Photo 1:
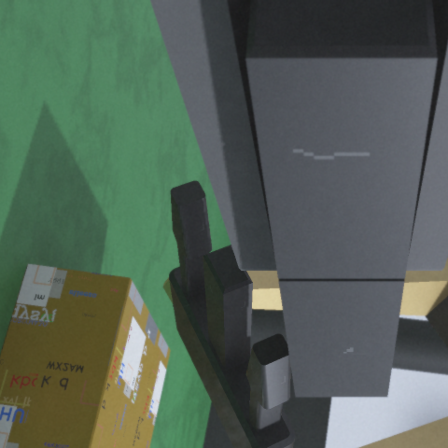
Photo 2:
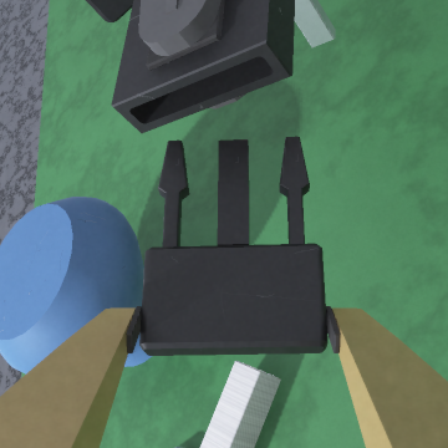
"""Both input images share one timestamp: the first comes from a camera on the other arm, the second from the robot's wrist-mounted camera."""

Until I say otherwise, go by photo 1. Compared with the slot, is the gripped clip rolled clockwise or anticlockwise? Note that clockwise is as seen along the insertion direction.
clockwise

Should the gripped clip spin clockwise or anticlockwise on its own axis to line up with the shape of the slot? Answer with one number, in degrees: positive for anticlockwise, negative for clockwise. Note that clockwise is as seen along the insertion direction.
+29

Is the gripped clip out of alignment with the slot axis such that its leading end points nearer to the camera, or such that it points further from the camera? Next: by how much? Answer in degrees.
nearer, 1 degree

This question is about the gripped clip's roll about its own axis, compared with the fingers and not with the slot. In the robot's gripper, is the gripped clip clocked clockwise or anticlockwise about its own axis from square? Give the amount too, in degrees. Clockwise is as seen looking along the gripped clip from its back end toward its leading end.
anticlockwise, 3 degrees

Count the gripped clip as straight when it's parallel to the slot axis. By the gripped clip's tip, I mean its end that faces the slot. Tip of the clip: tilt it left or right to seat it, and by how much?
Left by 7°
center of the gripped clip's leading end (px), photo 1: (227, 267)
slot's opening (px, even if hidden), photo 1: (341, 254)
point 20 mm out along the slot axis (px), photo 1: (341, 319)
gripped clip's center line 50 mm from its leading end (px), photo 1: (230, 394)
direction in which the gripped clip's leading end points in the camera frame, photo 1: [0.12, -0.49, -0.86]
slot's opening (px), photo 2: (198, 92)
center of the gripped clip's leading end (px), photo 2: (233, 143)
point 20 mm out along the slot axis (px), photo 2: (188, 162)
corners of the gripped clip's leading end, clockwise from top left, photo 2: (167, 140), (300, 136), (299, 146), (170, 150)
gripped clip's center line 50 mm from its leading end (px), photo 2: (233, 343)
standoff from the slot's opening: 3 mm
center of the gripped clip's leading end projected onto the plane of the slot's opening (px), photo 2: (234, 134)
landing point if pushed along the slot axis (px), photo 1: (224, 256)

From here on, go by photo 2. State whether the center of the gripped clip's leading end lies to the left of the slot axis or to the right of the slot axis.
right
